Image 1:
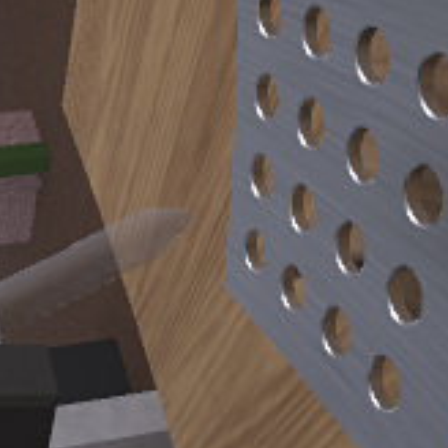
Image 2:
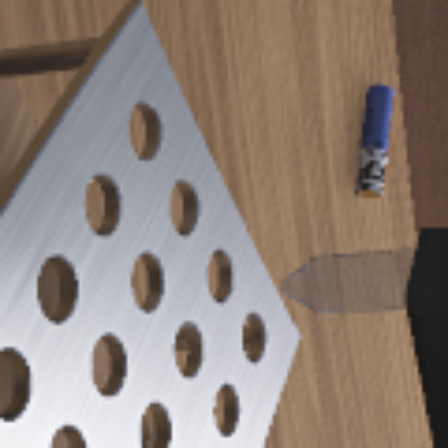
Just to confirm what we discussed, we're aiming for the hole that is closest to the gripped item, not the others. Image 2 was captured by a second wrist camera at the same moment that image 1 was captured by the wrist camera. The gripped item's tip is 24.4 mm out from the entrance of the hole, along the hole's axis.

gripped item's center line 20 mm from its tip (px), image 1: (95, 261)
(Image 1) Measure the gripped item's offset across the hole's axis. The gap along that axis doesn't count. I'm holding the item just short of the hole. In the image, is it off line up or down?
up
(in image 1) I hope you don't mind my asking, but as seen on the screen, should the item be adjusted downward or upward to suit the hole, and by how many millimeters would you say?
Downward, 1.3 mm
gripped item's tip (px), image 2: (285, 286)
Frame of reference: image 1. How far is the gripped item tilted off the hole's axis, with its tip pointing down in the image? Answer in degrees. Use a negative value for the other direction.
-18
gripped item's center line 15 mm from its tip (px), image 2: (358, 282)
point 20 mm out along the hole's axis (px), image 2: (256, 280)
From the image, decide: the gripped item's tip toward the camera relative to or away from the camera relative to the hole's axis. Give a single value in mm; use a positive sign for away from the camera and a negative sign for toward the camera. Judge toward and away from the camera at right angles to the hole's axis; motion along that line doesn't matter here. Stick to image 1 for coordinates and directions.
-0.6
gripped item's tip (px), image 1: (188, 214)
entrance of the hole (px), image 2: (148, 281)
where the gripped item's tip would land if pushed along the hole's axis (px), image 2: (152, 287)
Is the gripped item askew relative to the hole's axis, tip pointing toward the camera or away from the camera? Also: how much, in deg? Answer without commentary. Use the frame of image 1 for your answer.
3 degrees away
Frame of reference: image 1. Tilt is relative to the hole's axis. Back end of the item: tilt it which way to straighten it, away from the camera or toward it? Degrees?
Away from the camera, 3°
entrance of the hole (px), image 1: (301, 208)
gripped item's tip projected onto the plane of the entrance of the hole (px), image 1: (302, 201)
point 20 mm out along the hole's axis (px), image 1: (209, 219)
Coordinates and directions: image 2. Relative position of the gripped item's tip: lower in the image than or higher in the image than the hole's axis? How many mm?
1.0 mm lower
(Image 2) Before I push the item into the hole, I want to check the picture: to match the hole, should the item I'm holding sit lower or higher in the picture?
higher
